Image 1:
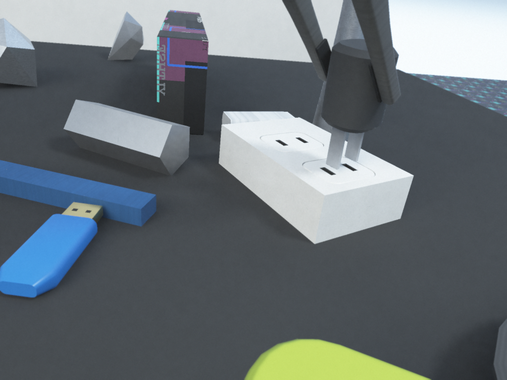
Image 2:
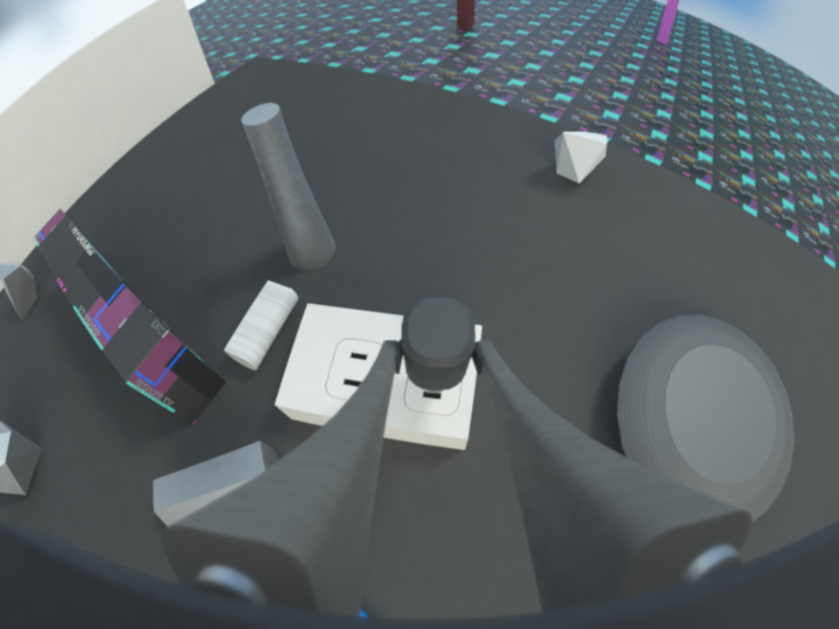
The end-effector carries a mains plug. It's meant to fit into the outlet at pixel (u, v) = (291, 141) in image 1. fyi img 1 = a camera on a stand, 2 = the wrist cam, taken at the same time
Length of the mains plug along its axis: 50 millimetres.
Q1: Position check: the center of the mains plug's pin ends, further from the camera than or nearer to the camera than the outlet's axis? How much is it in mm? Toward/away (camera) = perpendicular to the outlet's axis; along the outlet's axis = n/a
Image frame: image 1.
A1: nearer, 24.5 mm
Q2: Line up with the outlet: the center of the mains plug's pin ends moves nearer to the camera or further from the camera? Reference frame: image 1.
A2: further
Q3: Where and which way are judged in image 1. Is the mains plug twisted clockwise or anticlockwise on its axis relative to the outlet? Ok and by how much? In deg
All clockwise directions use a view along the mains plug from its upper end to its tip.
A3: anticlockwise, 9°
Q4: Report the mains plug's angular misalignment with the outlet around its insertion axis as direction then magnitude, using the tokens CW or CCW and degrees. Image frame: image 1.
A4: CCW 9
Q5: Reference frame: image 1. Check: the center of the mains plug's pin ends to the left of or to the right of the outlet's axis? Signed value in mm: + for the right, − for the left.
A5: 24.5
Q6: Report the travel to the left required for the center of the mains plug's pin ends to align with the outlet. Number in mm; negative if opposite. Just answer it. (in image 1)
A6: 24.5
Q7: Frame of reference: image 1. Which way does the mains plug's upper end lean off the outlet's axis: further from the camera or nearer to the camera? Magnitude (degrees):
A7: nearer, 5°
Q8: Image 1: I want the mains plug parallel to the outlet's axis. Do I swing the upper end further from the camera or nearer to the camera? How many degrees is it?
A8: further, 5°
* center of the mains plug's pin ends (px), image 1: (341, 163)
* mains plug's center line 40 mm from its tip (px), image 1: (360, 71)
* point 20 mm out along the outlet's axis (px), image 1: (298, 102)
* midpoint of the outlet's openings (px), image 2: (355, 369)
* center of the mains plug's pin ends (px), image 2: (434, 376)
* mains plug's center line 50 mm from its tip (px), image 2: (438, 328)
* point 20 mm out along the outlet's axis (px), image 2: (345, 349)
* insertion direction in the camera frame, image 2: [0.04, 0.51, 0.86]
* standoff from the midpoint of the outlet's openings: 2.7 mm
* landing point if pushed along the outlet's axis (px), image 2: (434, 378)
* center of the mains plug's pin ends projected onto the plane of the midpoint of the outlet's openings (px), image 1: (340, 168)
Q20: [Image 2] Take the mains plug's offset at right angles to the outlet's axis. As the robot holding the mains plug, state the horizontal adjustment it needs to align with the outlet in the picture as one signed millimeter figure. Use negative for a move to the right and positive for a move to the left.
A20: +31.6 mm
